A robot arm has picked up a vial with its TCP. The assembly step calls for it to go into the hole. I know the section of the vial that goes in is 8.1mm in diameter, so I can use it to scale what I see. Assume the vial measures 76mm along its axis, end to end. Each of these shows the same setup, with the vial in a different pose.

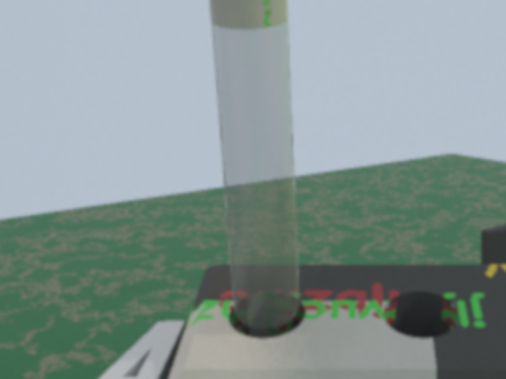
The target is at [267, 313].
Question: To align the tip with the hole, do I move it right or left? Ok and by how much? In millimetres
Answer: 0.0 mm

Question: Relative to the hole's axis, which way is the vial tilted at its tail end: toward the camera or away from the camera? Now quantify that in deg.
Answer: 0.0°

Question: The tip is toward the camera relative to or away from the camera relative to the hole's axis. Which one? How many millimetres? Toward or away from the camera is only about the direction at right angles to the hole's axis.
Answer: 0.0 mm
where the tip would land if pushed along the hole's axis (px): [267, 313]

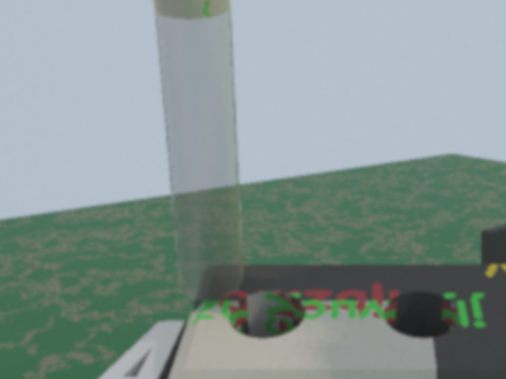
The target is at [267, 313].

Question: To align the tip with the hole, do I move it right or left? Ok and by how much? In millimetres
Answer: right, 6.6 mm

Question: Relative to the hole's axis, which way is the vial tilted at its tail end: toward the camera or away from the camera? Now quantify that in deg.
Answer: toward, 4.1°

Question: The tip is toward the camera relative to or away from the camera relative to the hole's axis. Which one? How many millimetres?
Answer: away, 5.9 mm
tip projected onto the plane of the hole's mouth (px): [212, 292]

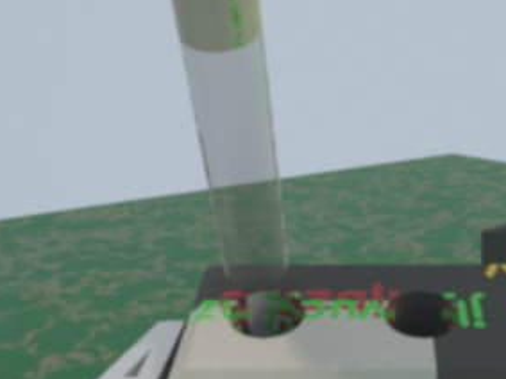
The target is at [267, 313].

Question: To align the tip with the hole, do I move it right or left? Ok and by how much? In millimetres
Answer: right, 1.0 mm

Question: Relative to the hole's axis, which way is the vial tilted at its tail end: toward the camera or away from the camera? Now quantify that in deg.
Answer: toward, 18.9°

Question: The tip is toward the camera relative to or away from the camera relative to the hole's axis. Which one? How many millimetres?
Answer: away, 4.9 mm
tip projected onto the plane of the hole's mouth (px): [258, 291]

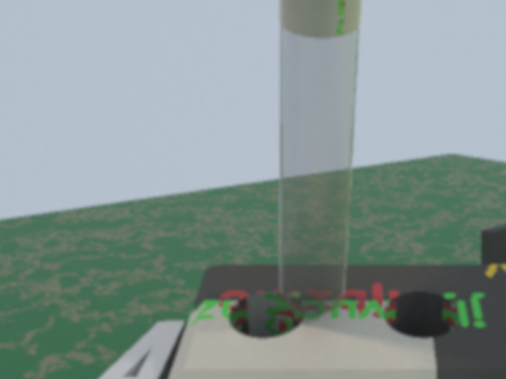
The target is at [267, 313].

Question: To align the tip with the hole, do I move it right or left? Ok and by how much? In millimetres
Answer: left, 5.7 mm

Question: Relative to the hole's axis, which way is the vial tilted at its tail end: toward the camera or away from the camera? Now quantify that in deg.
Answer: toward, 8.5°

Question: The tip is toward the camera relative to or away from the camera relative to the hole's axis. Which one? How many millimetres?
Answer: away, 0.9 mm
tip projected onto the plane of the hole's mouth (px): [313, 306]

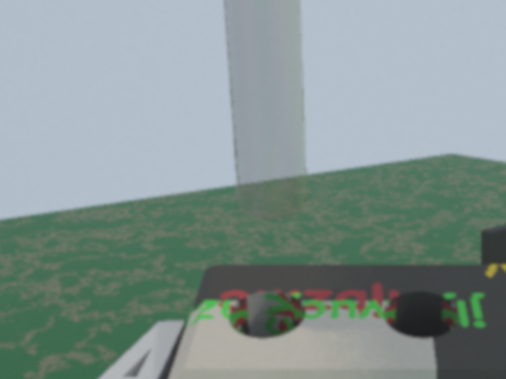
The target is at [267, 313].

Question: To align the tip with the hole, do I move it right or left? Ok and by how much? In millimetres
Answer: left, 1.4 mm

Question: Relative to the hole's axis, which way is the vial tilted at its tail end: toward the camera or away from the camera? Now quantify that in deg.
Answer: away, 0.2°

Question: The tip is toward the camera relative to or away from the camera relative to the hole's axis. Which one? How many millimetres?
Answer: away, 0.3 mm
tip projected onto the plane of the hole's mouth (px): [278, 311]

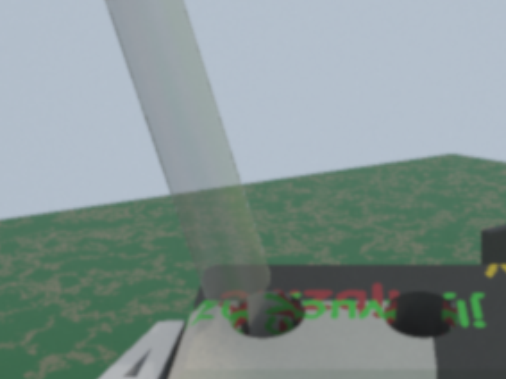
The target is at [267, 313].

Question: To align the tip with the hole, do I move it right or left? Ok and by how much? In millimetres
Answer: right, 3.1 mm

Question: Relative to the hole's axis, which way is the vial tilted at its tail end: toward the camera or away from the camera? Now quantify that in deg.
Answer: away, 11.7°

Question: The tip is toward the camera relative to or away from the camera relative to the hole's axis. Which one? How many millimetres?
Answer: toward, 0.7 mm
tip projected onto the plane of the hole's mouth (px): [242, 320]

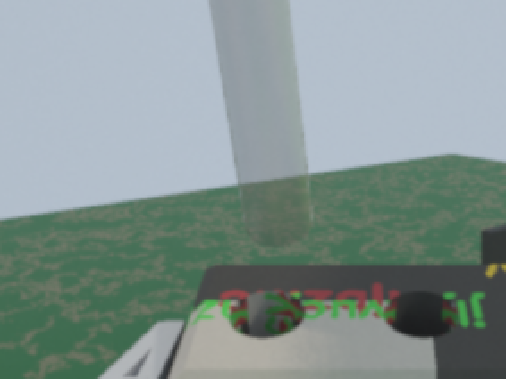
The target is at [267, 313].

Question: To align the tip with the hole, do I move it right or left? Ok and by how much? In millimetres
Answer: left, 2.1 mm

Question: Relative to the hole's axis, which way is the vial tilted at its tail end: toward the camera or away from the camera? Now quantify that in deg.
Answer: toward, 5.2°

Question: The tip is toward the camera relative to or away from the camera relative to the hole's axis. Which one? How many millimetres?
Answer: away, 0.6 mm
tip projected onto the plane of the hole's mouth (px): [283, 309]

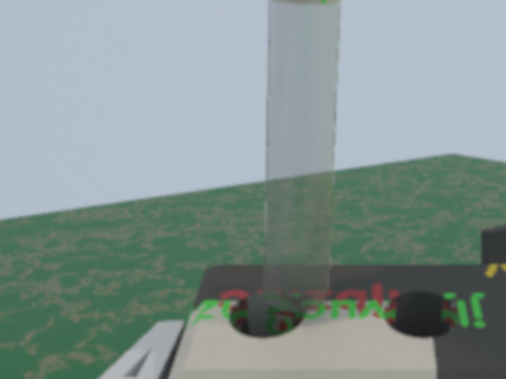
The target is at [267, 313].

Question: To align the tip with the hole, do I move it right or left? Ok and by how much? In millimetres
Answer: left, 3.6 mm

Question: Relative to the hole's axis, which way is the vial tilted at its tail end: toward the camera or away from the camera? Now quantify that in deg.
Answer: away, 6.1°

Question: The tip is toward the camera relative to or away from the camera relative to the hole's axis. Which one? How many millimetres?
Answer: away, 0.9 mm
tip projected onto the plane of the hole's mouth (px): [296, 307]
